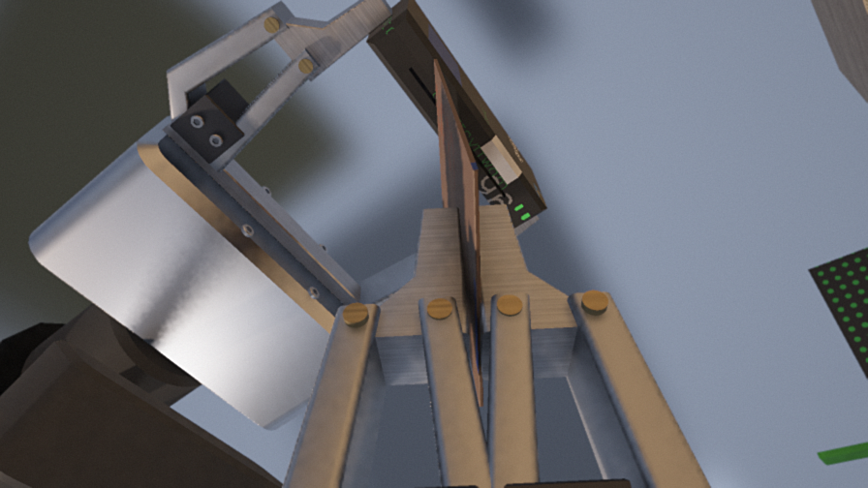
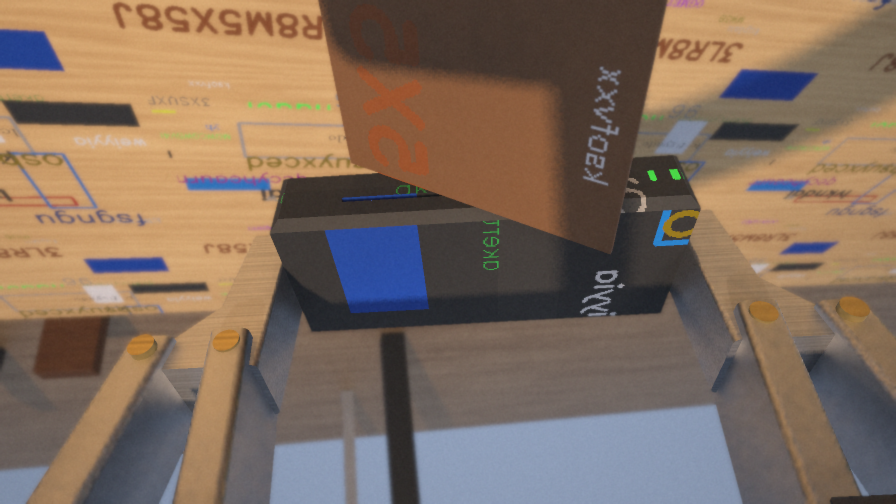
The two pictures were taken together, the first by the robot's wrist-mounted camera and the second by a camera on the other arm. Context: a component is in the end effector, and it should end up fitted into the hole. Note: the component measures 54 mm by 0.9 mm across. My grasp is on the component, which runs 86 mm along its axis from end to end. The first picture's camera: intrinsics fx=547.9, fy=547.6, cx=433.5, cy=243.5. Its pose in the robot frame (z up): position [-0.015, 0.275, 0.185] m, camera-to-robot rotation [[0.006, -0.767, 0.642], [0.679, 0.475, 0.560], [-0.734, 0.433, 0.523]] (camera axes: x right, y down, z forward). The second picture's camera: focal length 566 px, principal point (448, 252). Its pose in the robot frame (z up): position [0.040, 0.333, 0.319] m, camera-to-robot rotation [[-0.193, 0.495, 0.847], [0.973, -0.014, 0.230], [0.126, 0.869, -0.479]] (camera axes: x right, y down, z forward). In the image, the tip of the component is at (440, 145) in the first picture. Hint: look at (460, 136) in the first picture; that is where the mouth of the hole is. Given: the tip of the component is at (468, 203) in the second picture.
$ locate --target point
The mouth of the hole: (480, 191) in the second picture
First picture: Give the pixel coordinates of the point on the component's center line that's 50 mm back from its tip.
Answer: (457, 216)
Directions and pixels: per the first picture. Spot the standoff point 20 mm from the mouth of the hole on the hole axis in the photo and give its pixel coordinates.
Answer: (464, 161)
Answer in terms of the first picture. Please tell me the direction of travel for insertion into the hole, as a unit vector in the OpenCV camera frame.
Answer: [-0.01, -0.53, 0.85]
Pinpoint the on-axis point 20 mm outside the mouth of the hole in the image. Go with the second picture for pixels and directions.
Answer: (478, 103)
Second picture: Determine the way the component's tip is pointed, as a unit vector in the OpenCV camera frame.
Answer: [0.04, 0.71, 0.70]
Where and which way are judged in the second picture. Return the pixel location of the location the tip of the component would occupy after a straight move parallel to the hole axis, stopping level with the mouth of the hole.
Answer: (468, 215)
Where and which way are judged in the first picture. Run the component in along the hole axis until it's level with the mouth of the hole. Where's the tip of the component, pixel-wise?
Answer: (440, 141)
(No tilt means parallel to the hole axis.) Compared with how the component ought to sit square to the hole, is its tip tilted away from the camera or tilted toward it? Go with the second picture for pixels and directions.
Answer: Toward it
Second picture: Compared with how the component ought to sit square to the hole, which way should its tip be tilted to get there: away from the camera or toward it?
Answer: Away from the camera
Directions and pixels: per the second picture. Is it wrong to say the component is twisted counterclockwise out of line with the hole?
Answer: Yes
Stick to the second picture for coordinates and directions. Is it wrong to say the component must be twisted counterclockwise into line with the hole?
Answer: No
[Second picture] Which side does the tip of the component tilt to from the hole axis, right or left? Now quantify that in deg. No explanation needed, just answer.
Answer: left, 1 degree
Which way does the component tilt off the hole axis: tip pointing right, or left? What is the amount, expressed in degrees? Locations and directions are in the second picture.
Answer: left, 1 degree
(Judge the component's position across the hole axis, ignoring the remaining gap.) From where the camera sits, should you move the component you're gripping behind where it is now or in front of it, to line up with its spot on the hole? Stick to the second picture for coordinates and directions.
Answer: Behind
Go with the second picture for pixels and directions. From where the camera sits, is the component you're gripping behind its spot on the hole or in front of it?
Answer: In front
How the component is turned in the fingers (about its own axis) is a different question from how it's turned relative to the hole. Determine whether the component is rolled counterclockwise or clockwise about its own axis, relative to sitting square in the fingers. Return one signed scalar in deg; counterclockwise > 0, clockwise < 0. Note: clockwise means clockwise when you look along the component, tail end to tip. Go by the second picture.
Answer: 0
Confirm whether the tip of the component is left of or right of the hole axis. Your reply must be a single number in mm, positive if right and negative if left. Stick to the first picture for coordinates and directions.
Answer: -7
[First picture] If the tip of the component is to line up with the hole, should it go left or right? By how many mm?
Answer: right, 7 mm
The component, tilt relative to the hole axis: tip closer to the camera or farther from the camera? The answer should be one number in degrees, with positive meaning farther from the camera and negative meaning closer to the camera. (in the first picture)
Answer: 1
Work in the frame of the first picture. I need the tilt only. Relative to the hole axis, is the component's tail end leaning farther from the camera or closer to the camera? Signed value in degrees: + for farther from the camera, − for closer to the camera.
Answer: -1
